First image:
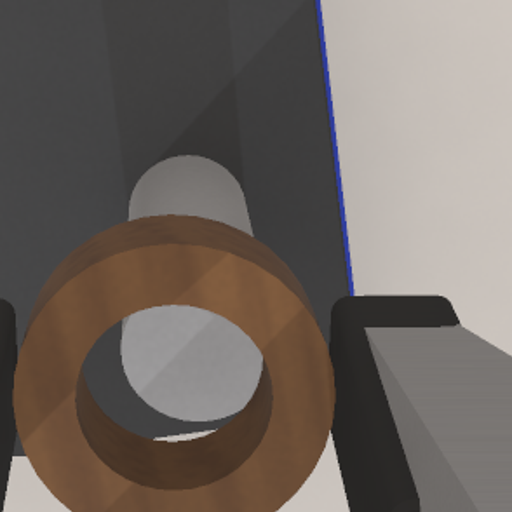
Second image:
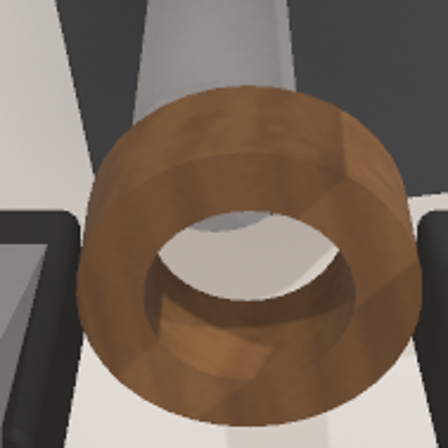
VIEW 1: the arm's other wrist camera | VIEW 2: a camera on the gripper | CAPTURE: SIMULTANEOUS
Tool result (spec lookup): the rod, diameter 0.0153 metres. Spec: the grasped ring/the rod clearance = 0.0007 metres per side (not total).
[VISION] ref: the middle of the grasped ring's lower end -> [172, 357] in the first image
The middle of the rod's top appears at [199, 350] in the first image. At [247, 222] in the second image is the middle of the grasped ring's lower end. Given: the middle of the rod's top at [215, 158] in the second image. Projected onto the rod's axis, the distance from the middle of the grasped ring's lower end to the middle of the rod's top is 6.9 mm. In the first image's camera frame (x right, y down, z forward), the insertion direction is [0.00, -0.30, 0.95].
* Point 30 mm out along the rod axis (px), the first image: [213, 508]
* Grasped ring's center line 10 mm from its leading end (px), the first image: [174, 398]
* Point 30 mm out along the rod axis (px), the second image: [213, 369]
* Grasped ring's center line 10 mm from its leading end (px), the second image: [249, 296]
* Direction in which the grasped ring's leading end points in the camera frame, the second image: [0.00, -0.51, 0.86]
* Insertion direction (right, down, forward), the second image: [0.00, -0.46, 0.89]
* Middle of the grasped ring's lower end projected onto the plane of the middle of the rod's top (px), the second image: [246, 181]
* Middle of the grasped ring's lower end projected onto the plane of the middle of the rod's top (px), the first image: [171, 328]
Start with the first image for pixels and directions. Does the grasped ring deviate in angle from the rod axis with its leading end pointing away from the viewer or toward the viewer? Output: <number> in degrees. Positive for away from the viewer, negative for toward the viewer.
3.5
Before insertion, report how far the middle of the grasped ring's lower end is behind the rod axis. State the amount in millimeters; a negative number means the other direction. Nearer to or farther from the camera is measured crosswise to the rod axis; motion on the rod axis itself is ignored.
-2.5
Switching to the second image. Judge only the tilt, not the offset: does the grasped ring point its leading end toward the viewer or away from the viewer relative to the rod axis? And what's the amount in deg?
Toward, 3.5 degrees
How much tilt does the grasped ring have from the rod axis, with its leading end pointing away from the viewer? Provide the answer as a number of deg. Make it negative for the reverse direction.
-3.5
